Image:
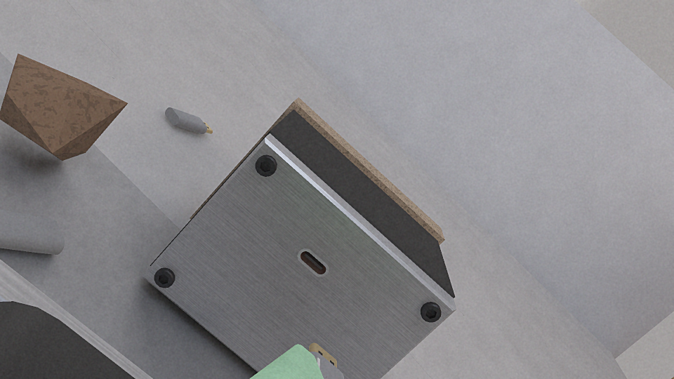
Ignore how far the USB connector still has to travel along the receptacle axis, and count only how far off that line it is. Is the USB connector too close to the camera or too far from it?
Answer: Too far

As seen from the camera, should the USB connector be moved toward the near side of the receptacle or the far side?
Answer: near

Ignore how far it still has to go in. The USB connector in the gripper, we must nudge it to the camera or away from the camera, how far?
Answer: To the camera, 9.1 mm.

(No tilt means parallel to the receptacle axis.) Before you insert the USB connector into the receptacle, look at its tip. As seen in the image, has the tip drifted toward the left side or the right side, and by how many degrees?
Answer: The left side, 3 degrees

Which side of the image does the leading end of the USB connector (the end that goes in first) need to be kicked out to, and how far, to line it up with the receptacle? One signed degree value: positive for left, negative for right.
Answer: -3°

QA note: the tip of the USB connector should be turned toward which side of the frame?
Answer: Right

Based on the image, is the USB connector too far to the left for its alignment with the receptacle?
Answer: No

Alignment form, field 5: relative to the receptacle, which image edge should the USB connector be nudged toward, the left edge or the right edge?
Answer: Left edge
